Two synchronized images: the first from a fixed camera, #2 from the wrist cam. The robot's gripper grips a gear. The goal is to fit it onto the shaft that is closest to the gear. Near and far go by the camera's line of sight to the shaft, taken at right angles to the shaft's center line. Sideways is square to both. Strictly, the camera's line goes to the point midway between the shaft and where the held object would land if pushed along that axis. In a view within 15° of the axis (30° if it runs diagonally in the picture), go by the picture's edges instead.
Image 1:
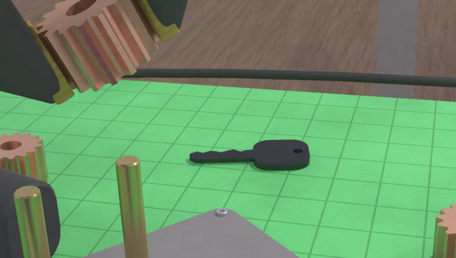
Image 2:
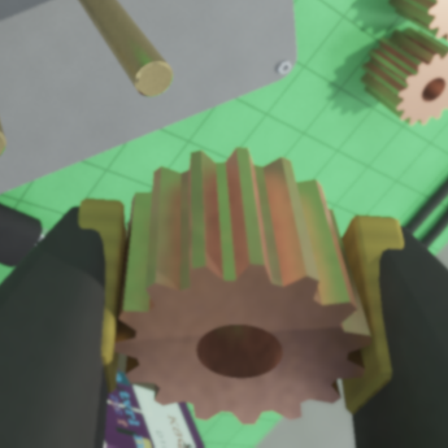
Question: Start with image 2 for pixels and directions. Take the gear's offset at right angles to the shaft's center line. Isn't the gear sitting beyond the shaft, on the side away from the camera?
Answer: Yes
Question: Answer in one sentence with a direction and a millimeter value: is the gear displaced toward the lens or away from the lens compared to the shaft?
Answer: It is displaced 2.5 mm away from the lens.
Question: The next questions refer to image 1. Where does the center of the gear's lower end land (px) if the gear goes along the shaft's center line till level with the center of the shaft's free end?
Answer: (125, 166)
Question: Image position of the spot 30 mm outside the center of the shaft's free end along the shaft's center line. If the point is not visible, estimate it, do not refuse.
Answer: (117, 58)
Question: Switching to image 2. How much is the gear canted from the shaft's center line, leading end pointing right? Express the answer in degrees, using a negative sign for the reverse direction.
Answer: 20
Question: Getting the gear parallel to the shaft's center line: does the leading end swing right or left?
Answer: Left
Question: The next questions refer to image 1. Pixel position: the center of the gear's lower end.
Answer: (114, 62)
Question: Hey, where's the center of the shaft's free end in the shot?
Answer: (127, 159)
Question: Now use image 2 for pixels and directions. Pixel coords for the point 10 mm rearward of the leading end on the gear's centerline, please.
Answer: (234, 293)
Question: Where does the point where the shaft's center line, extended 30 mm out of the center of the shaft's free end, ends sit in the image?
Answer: (241, 199)
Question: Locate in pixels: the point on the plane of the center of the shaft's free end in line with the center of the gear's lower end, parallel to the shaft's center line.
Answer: (145, 101)
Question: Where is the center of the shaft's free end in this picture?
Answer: (155, 80)
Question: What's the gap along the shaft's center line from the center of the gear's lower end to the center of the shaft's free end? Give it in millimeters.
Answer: 30.5 mm
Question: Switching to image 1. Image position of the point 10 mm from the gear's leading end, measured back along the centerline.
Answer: (95, 30)
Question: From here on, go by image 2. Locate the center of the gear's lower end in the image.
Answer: (228, 227)
